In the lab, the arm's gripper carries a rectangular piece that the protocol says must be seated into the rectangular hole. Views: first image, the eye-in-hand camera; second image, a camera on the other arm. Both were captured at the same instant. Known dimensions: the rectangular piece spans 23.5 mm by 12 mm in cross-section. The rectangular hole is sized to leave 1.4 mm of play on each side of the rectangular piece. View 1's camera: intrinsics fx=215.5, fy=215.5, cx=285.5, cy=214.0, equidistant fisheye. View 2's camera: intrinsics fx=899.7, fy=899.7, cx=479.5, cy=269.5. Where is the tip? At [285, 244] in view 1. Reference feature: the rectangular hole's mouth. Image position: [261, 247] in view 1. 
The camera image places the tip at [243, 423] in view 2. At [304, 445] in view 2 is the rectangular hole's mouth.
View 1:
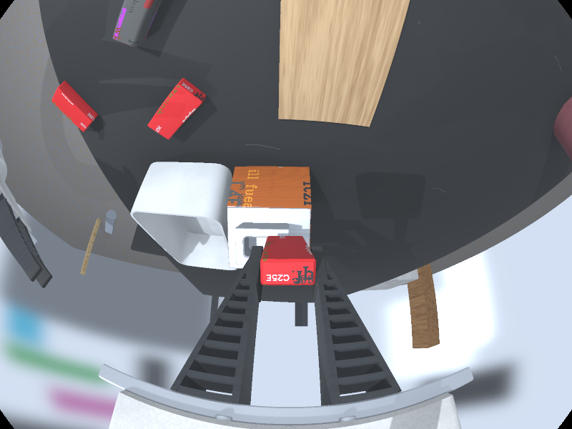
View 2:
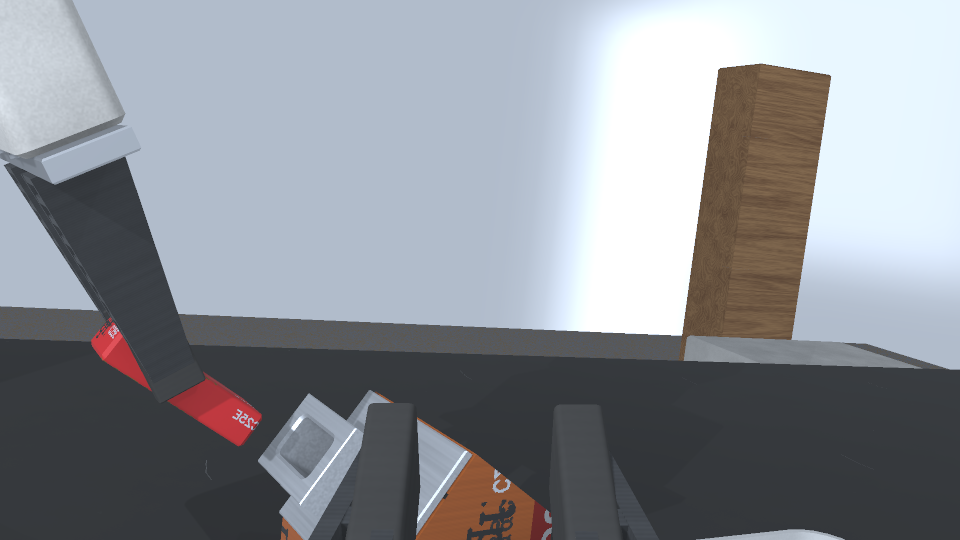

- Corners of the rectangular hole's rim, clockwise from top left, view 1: [243, 237], [279, 238], [279, 257], [244, 256]
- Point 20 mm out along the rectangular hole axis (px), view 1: [258, 255]
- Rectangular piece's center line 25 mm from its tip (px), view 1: [286, 255]
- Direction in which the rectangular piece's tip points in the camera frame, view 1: [-0.03, -0.09, 1.00]
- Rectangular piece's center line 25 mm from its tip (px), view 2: [180, 382]
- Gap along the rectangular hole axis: 13.7 mm
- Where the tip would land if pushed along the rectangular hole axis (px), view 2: [273, 443]
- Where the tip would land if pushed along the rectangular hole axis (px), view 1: [285, 239]
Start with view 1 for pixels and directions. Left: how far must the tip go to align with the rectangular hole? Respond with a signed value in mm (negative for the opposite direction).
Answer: 17.2
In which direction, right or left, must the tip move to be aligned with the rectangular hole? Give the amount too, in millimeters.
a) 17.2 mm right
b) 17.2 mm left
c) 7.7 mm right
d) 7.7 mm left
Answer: b
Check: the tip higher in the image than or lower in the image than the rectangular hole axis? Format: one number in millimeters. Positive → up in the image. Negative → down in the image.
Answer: 5.9
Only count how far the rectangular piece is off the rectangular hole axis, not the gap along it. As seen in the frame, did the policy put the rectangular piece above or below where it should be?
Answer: Above
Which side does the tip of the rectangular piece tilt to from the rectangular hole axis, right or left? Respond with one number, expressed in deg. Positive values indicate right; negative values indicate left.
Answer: -2
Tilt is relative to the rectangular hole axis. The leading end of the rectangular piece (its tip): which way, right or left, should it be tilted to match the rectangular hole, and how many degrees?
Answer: Right, 2°
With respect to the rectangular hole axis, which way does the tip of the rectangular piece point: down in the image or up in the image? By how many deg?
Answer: 1° down
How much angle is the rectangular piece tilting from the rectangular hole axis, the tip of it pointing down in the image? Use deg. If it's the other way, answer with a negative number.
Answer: 1
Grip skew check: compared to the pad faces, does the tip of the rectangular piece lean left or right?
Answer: Left
